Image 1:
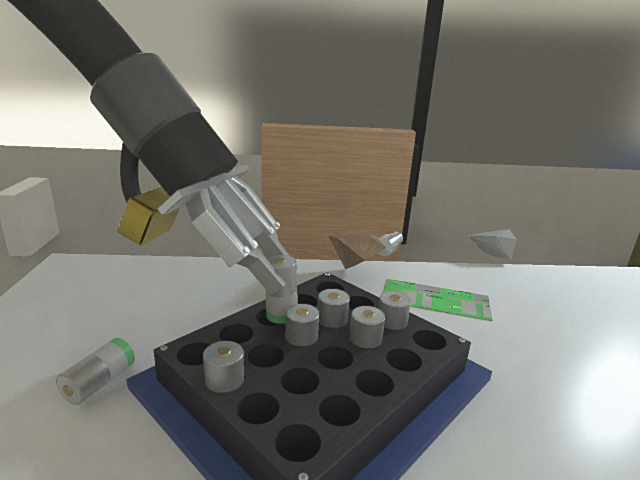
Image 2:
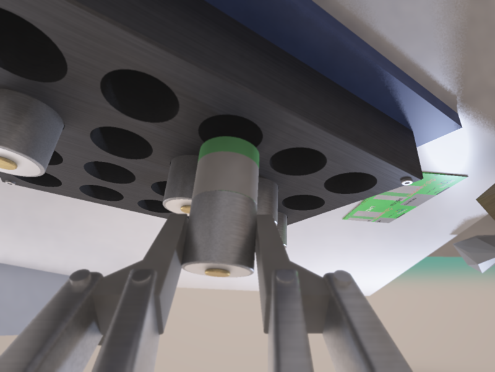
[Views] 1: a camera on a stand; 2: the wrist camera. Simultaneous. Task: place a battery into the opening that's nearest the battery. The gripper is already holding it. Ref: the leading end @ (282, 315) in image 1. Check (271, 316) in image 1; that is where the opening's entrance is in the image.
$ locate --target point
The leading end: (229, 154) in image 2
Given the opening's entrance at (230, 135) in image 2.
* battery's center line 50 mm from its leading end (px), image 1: (279, 261)
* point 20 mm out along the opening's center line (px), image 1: (271, 296)
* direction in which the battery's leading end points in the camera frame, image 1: [0.00, 0.92, 0.38]
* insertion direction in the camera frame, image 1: [-0.05, 0.92, 0.40]
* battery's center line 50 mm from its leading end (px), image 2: (217, 271)
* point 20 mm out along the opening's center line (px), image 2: (226, 178)
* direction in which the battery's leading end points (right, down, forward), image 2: [0.06, -0.88, 0.47]
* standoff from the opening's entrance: 3.4 mm
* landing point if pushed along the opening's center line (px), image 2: (230, 147)
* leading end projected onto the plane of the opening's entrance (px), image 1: (282, 318)

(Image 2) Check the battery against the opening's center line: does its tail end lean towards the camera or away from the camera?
towards

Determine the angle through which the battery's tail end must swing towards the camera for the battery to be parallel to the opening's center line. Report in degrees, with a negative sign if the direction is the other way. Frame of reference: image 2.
-3

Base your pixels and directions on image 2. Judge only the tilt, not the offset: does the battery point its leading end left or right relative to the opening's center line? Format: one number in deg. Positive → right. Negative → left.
0

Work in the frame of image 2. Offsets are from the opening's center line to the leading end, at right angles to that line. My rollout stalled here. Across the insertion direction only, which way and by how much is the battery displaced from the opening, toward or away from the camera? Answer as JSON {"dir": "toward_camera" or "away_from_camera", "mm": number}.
{"dir": "away_from_camera", "mm": 9.3}

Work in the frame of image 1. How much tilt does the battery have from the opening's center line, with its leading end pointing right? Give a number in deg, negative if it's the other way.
3

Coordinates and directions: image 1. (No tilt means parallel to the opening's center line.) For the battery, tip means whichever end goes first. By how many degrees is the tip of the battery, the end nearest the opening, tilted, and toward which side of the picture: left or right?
3° to the right

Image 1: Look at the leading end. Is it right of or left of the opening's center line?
right

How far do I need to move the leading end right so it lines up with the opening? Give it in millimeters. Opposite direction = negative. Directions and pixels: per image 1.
-8.8
